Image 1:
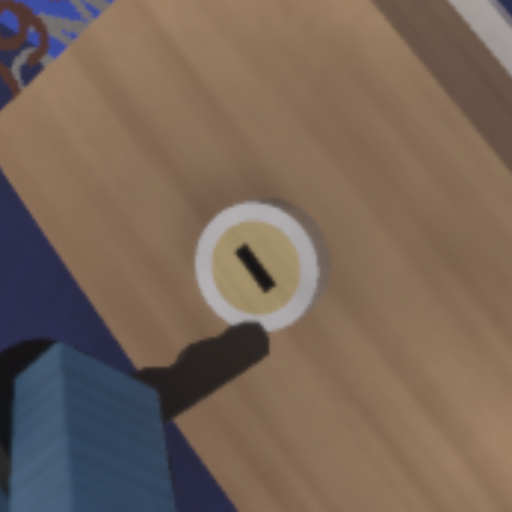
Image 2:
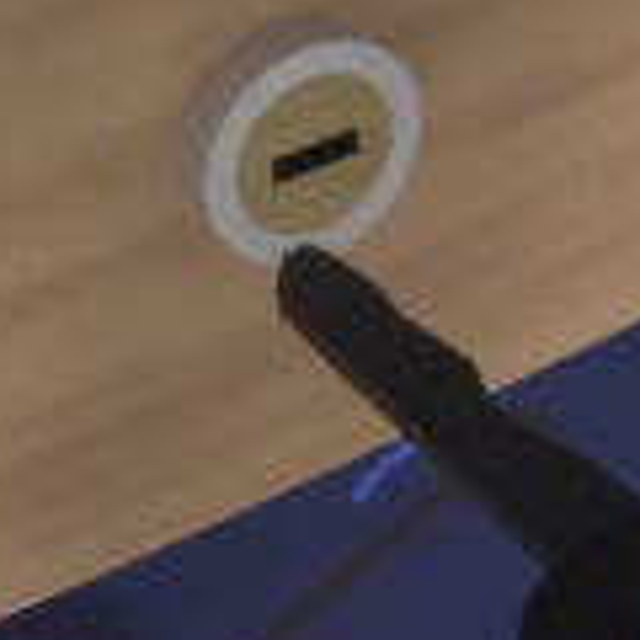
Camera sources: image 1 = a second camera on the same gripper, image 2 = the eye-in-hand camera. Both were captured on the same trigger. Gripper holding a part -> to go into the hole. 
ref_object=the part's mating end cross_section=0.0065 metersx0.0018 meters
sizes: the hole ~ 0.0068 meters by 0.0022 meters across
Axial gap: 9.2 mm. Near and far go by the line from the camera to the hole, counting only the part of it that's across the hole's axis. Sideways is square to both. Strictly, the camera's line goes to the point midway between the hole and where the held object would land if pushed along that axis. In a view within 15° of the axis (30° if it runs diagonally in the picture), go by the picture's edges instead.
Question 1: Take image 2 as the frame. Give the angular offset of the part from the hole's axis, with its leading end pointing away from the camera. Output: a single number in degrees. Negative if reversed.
1
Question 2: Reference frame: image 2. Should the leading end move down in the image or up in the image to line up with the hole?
up
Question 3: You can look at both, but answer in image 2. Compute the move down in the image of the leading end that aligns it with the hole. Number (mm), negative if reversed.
-5.9
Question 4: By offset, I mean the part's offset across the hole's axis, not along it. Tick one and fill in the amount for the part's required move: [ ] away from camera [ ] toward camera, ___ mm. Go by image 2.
Away from camera, 4.2 mm
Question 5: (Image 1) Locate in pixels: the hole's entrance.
(255, 268)
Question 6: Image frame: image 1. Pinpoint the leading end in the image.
(257, 330)
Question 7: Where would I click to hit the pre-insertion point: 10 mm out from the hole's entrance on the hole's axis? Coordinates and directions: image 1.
(221, 283)
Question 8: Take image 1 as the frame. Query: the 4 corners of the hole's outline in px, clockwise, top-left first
(233, 251), (245, 242), (277, 284), (264, 293)
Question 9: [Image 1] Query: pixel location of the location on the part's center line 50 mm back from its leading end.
(25, 466)
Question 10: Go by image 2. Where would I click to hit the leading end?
(297, 259)
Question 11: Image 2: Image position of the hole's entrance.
(315, 155)
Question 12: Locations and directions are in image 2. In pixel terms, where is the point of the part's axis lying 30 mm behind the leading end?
(588, 527)
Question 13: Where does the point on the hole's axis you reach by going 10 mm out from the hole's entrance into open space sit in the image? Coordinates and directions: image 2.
(400, 226)
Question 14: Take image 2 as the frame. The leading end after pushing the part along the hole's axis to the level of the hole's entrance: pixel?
(222, 190)
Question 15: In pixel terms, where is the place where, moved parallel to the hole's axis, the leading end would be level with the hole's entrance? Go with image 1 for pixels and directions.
(287, 313)
